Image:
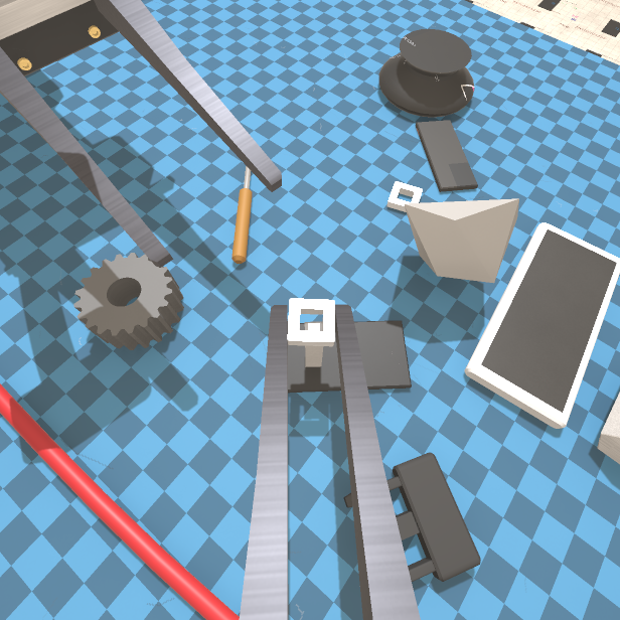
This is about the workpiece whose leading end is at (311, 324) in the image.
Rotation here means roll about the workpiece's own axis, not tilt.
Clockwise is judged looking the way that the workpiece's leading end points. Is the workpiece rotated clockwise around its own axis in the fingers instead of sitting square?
Yes
